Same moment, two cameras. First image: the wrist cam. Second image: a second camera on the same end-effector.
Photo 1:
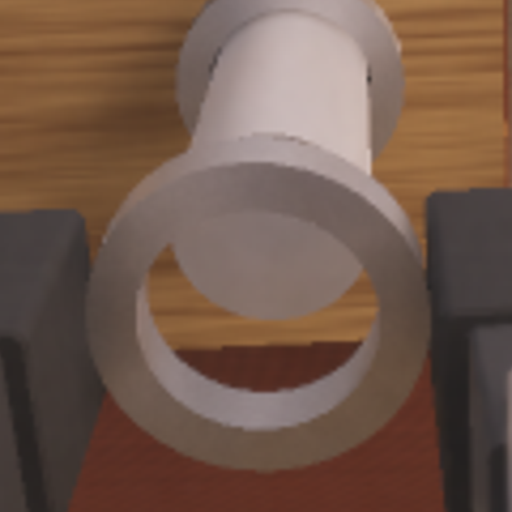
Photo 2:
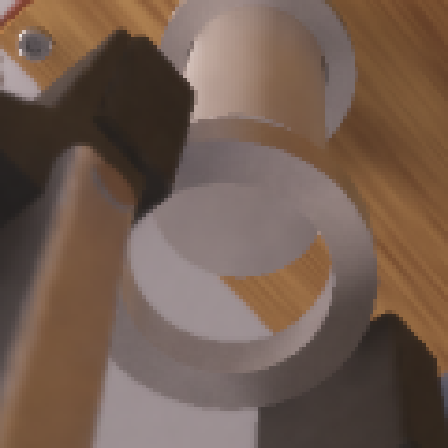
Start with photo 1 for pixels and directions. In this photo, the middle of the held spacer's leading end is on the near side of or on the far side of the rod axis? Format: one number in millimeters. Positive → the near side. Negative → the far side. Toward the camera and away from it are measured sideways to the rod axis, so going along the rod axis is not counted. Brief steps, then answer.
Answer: Photo 1: leading end at [262, 291], rod at [271, 229]
Photo 2: leading end at [230, 252], rod at [239, 198]
Let g be the gap along the axis, d the offset away from photo 1's camera, and s the offset to the right in photo 1
s ≈ 0.0 mm
In photo 1 it looks 6.5 mm out along the axis: 0.4 g + 0.92 d = 6.5
In photo 2 it looks 6.6 mm out along the axis: 0.4 g - 0.54 d - 0.74 s = 6.6
Solving: g = 16.4 mm, d = -0.1 mm
Answer: 0.1

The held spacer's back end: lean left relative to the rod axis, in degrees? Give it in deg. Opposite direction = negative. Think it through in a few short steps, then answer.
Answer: Leading end at [262, 291]
10 mm back along its center line: [256, 335]
If it were straight, that would be at [256, 335]
The difference has a component of 0.1 px left
At about 10.19 px/mm, that's 0.1 / 10.19 = 0.0 mm
Its back end leans asin(0.0 / 10) = 0° that way
Answer: 0

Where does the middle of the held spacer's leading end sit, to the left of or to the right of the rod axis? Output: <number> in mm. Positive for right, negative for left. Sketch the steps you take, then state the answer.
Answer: Leading end at [262, 291], rod at [271, 229]
Gap along the axis ≈ 16.4 mm
Pushed straight on, it lands at [271, 228]
Its miss has a component of 0.0 px right
Scale that way ≈ 8.65 px/mm
Offset = 0.0 / 8.65 = 0.0 mm
Answer: 0.0
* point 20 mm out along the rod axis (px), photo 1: [260, 307]
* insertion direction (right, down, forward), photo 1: [-0.01, -0.39, 0.92]
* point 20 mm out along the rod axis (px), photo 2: [229, 265]
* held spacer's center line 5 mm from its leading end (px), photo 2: [228, 271]
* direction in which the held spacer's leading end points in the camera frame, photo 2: [-0.01, -0.39, 0.92]
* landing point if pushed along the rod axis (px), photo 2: [238, 198]
